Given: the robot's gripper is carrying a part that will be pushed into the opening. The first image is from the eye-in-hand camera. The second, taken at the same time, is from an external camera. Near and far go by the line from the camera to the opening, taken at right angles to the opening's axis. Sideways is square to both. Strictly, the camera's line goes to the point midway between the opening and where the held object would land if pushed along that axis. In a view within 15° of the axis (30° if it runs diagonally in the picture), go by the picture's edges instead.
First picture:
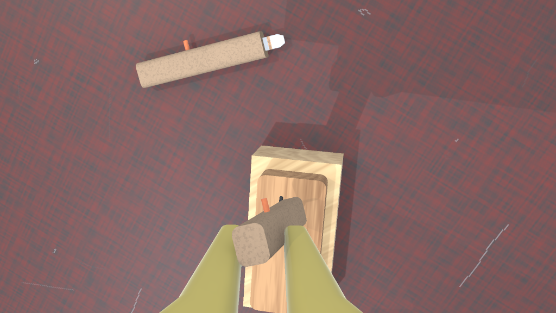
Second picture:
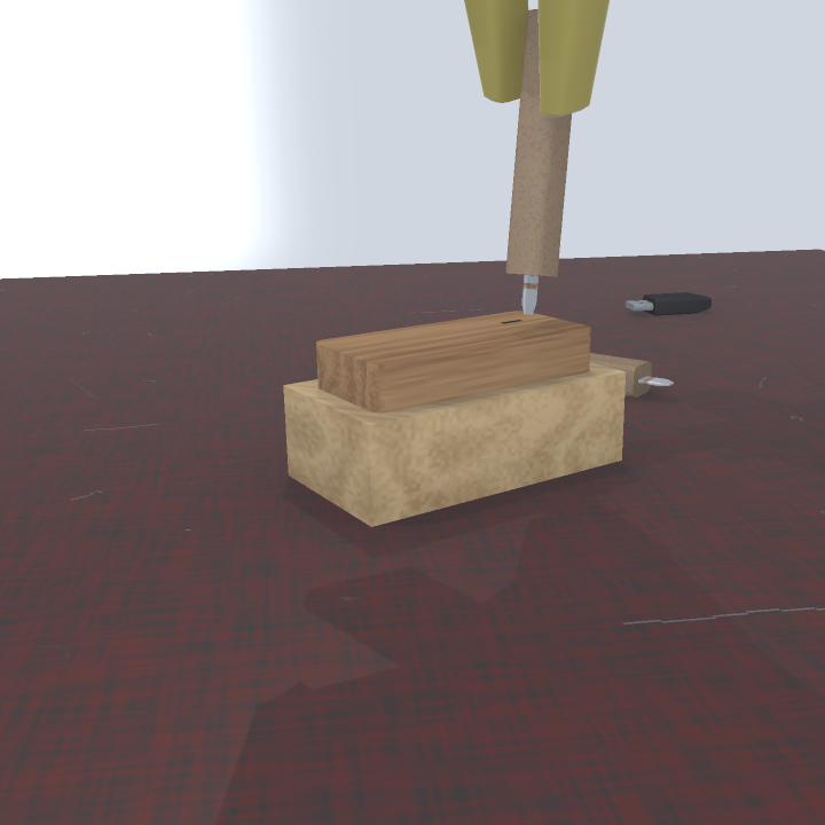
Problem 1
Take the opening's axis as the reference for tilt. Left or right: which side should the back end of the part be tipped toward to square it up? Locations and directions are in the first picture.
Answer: Right

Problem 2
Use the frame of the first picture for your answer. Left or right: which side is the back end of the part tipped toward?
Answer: Left

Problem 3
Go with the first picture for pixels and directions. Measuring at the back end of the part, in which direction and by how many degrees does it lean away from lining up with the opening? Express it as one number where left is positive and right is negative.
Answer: +7°

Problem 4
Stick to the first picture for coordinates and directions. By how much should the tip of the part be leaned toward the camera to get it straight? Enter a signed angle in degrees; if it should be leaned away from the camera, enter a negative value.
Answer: 7°

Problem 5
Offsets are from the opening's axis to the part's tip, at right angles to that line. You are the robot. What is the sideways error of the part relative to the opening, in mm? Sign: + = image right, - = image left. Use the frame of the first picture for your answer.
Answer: +5.8 mm

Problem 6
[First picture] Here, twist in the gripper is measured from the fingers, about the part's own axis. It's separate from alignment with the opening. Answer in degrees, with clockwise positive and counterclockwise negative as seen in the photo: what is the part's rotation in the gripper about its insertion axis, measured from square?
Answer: -15°

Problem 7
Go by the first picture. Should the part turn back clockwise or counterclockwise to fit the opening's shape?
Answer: clockwise

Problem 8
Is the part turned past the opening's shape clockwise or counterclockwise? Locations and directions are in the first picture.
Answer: counterclockwise

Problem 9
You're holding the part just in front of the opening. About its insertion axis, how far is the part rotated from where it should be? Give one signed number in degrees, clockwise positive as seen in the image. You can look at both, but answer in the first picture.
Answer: -20°
